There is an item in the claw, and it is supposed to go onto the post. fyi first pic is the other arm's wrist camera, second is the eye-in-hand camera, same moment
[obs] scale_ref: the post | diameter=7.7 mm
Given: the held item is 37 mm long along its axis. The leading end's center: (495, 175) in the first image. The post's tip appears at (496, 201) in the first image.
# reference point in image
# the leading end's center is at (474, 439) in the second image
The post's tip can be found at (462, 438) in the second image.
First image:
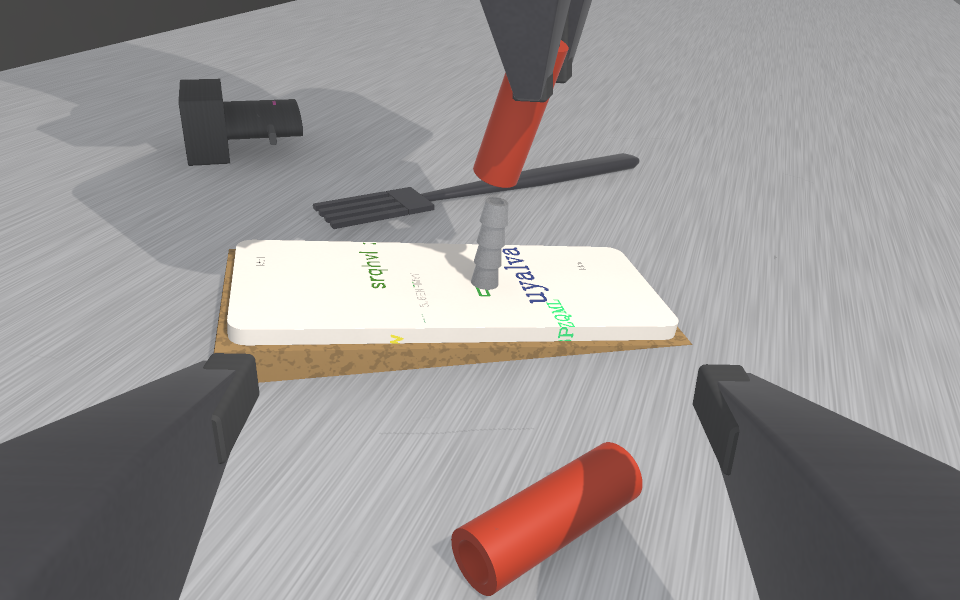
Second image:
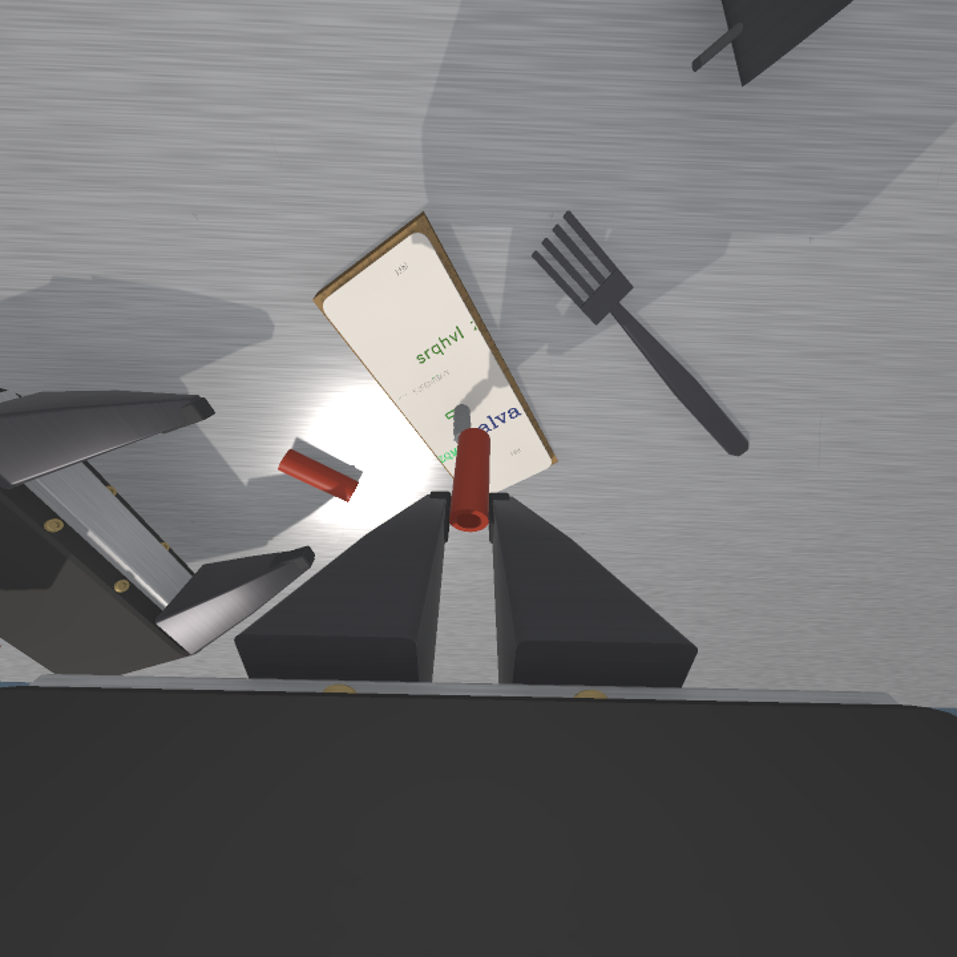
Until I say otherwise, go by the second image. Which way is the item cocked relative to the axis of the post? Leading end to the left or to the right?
right

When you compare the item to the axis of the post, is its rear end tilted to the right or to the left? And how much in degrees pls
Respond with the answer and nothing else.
left, 5.2°

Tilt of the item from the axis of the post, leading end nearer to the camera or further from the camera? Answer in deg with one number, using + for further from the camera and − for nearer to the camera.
-11.8

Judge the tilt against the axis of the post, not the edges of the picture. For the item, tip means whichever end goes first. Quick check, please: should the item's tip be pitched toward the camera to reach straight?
No

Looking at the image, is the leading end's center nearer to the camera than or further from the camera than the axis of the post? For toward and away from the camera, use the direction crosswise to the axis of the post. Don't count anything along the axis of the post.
nearer
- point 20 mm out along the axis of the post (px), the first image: (508, 126)
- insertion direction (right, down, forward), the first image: [-0.13, 0.86, 0.49]
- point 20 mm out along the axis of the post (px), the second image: (463, 467)
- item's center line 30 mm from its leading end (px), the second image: (469, 502)
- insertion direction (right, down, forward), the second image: [-0.03, -0.57, 0.82]
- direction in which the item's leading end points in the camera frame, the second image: [0.05, -0.72, 0.69]
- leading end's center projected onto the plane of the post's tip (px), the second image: (473, 432)
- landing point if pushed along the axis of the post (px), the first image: (492, 193)

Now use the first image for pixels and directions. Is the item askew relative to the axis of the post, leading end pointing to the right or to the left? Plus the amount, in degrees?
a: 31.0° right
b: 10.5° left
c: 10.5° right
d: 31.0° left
b
